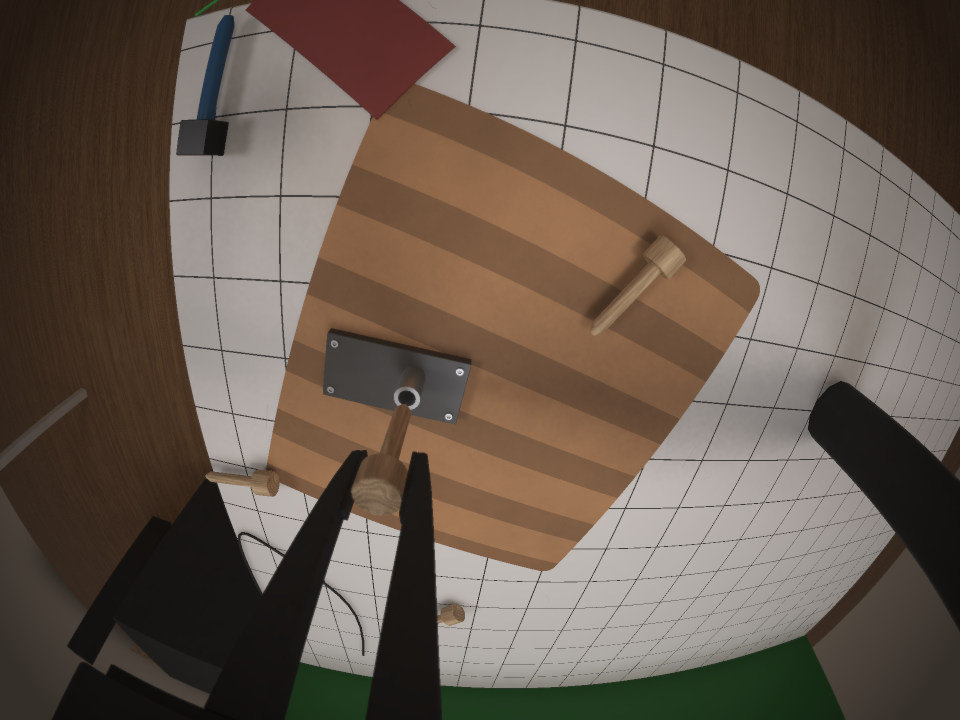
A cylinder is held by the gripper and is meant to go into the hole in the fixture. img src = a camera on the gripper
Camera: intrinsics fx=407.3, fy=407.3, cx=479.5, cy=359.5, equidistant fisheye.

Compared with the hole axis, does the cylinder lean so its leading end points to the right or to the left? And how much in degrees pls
0 deg
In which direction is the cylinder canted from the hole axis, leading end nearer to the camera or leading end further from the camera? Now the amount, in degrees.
0 deg
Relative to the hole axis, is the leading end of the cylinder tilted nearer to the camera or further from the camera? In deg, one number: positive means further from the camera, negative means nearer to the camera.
0
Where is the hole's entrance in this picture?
(406, 398)
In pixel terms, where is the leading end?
(404, 407)
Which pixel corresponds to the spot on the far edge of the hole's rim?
(404, 405)
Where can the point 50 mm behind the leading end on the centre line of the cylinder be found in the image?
(384, 470)
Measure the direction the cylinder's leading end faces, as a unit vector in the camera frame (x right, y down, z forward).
[0.00, -0.41, 0.91]
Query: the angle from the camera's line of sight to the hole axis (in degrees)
32 deg
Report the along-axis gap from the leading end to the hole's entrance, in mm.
9.3 mm
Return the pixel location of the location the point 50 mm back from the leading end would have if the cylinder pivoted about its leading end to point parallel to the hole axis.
(385, 470)
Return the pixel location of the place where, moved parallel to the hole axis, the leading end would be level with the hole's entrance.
(407, 397)
